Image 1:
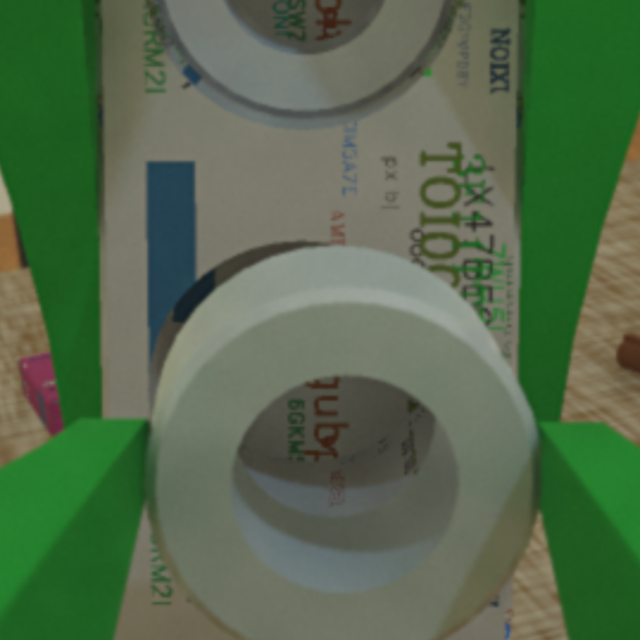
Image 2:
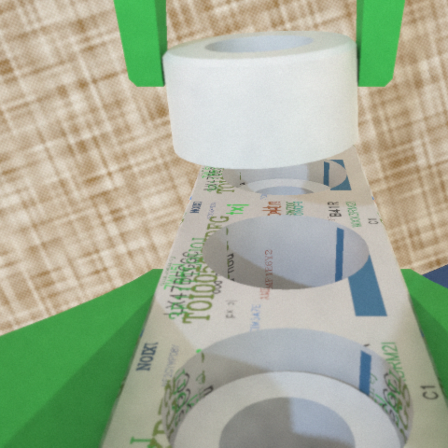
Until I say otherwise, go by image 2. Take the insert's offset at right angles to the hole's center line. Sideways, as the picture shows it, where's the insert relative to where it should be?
Too far left

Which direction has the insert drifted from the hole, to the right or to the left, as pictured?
It has drifted to the left.

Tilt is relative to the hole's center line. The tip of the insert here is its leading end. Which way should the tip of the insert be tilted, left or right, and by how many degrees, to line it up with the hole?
Left, 3 degrees

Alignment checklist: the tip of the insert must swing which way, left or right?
left

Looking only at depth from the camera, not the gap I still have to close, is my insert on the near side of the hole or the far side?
It's on the near side.
